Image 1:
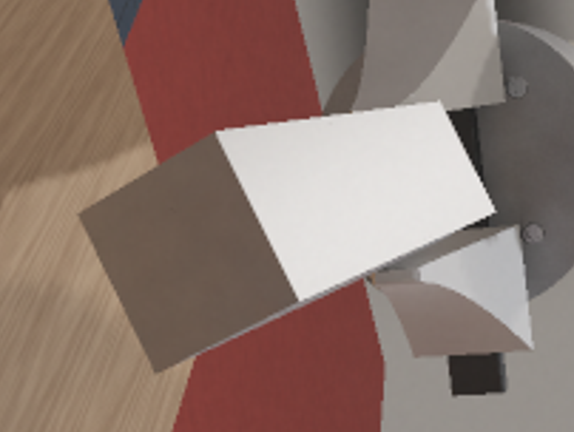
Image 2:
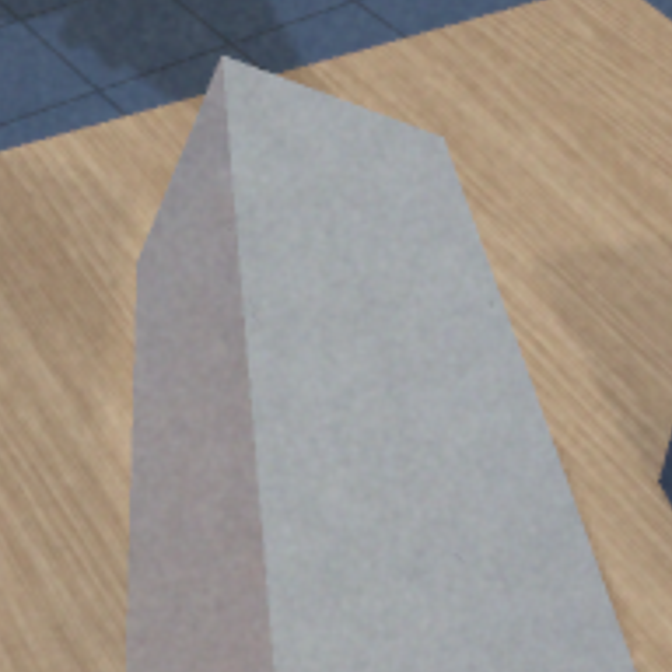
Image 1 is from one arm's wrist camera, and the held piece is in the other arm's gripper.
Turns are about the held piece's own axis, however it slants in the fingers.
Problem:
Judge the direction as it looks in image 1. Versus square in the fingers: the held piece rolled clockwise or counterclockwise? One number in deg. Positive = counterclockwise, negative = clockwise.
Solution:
21.1
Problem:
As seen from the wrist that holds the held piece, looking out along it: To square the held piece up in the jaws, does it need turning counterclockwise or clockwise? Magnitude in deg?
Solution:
counterclockwise, 21.1 degrees
